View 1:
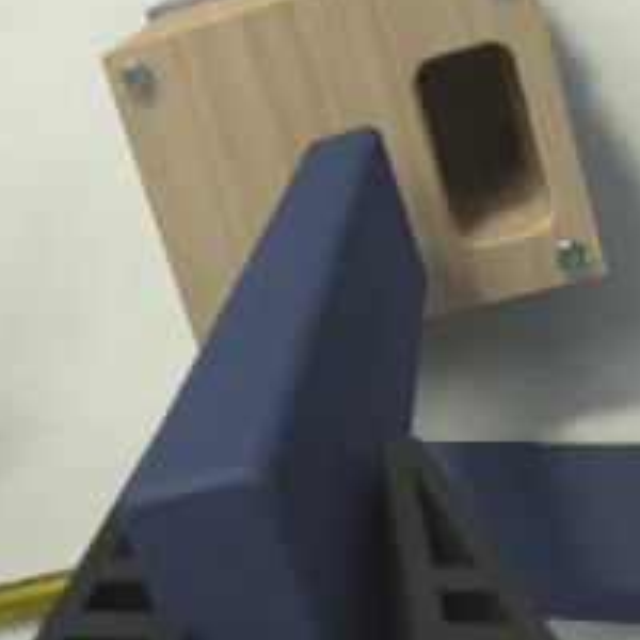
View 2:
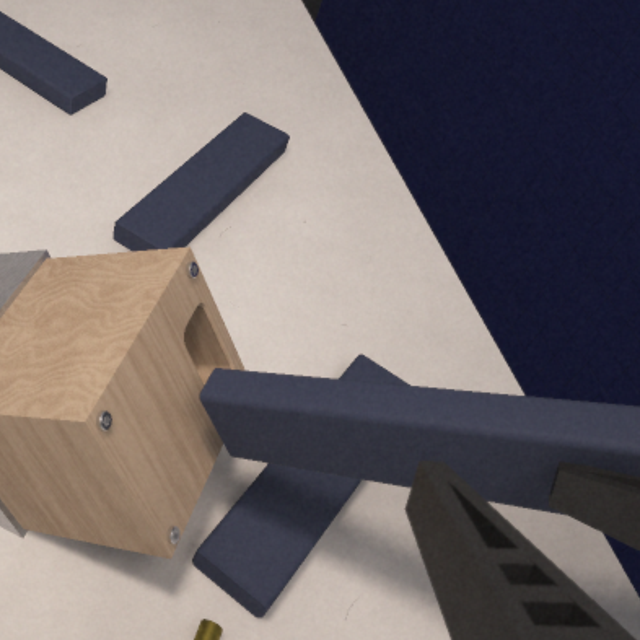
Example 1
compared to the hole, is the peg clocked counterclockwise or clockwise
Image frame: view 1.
counterclockwise
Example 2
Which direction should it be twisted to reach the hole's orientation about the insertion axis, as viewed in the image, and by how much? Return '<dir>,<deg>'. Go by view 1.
clockwise,2
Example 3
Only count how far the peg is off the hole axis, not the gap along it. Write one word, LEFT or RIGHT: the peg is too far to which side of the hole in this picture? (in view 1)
LEFT
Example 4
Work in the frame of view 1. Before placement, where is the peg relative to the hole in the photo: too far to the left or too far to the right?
It's too far to the left.
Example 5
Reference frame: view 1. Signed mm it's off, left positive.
20.7 mm
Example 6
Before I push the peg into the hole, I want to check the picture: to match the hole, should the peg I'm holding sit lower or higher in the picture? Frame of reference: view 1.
higher
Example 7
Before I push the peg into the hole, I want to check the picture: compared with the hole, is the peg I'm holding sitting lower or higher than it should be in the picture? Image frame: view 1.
lower
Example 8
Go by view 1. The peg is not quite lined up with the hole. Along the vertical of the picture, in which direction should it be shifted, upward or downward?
Upward
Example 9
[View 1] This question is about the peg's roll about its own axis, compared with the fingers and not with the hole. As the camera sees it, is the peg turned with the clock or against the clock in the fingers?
against
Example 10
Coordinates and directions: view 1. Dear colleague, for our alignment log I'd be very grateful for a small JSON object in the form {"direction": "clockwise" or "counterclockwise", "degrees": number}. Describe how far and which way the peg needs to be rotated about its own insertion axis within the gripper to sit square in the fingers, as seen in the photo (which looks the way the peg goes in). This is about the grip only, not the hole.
{"direction": "clockwise", "degrees": 21}
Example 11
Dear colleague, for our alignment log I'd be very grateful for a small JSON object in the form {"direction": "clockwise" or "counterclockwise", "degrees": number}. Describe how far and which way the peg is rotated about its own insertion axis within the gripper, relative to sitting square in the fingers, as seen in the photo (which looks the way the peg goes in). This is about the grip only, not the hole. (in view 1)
{"direction": "counterclockwise", "degrees": 21}
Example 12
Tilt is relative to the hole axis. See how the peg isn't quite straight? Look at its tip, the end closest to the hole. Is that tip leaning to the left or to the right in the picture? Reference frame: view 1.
Right
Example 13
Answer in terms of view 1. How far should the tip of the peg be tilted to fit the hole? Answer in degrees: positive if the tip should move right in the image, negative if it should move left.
-4°
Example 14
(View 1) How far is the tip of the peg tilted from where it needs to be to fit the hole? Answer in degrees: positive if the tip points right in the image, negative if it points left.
+4°
